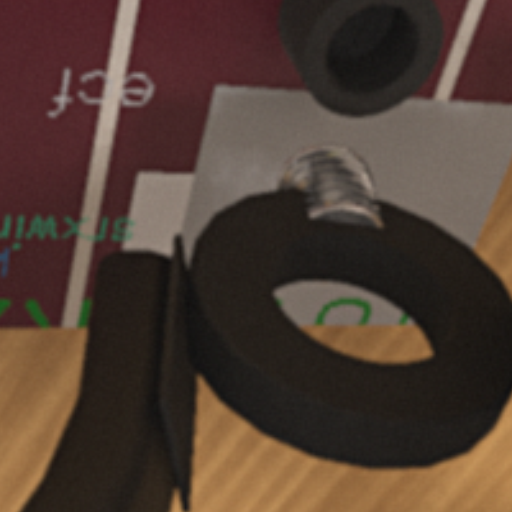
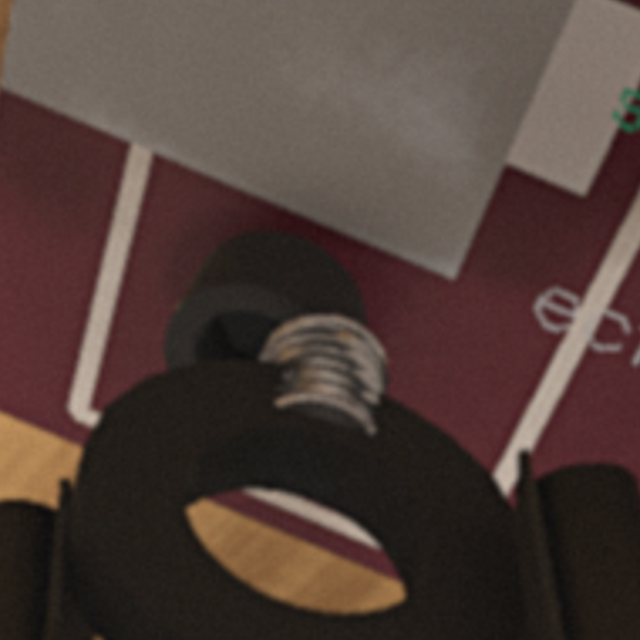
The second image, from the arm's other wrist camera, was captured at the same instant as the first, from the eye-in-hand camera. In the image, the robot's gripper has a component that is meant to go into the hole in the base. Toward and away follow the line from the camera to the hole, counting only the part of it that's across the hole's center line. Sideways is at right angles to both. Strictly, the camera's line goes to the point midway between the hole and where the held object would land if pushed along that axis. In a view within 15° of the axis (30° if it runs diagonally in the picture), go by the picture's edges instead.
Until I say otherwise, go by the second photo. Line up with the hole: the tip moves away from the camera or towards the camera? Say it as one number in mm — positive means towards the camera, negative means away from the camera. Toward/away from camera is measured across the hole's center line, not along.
-10.6
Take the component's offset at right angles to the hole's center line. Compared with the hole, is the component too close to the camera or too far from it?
Too close
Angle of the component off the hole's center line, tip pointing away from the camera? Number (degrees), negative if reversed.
+3.8
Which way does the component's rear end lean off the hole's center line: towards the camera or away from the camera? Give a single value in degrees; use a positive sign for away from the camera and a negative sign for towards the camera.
-3.8
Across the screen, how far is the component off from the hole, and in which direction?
5.2 mm to the right
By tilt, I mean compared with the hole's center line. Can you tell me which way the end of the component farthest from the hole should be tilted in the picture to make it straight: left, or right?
Left
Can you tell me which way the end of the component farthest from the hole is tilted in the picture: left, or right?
Right
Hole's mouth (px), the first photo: (373, 52)
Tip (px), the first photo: (322, 182)
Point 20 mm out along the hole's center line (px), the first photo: (447, 162)
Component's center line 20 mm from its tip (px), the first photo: (353, 313)
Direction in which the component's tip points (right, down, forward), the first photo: [-0.13, -0.74, 0.66]
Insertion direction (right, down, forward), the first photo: [-0.31, -0.71, 0.63]
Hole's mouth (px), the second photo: (251, 365)
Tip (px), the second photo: (324, 365)
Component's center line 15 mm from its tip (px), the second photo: (306, 492)
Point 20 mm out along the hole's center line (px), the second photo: (174, 515)
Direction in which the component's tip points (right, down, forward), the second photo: [0.12, -0.74, 0.66]
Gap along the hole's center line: 9.0 mm
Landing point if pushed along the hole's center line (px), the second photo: (355, 300)
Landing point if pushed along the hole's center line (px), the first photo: (294, 133)
